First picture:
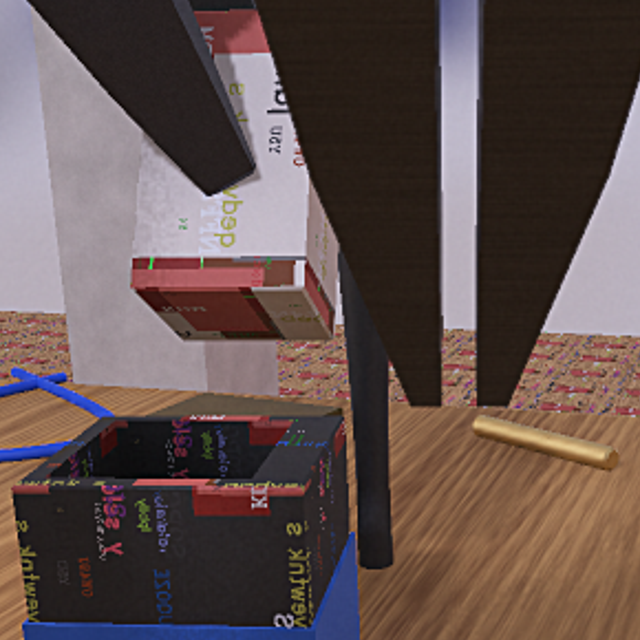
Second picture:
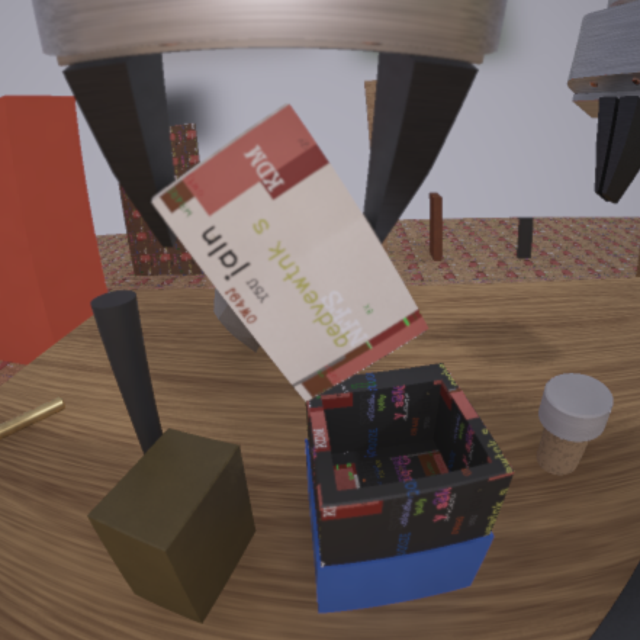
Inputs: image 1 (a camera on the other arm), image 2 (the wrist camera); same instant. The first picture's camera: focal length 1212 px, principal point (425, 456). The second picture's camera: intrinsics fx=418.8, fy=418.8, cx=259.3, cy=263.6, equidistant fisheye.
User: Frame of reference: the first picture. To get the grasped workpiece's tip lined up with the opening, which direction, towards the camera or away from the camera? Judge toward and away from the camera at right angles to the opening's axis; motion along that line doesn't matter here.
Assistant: towards
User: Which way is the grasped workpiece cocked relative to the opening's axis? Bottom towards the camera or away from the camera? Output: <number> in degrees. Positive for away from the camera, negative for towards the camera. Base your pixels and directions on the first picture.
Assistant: -28
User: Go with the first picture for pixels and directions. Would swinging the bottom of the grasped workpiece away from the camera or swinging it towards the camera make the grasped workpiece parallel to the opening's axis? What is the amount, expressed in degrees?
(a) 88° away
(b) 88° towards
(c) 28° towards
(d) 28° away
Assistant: d
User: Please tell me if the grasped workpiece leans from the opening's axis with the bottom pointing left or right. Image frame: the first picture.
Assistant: left
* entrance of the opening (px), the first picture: (177, 447)
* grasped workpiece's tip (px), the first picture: (238, 317)
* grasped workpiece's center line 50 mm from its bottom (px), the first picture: (249, 122)
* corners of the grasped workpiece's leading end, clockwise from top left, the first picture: (134, 291), (301, 290), (331, 340), (183, 340)
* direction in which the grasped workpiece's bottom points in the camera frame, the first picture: [-0.03, 0.98, -0.20]
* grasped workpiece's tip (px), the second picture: (355, 335)
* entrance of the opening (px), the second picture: (399, 427)
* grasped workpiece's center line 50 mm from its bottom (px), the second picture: (264, 202)
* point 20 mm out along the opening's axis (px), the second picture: (403, 376)
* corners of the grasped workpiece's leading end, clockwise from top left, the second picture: (300, 338), (390, 282), (426, 330), (308, 400)
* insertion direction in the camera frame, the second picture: [0.10, 0.95, 0.30]
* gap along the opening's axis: 28.5 mm
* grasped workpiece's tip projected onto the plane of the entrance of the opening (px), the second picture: (355, 408)
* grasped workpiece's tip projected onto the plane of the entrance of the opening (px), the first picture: (246, 432)
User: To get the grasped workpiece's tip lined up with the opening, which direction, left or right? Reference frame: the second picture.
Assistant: right
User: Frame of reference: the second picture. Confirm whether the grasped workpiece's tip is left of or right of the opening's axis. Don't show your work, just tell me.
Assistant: left
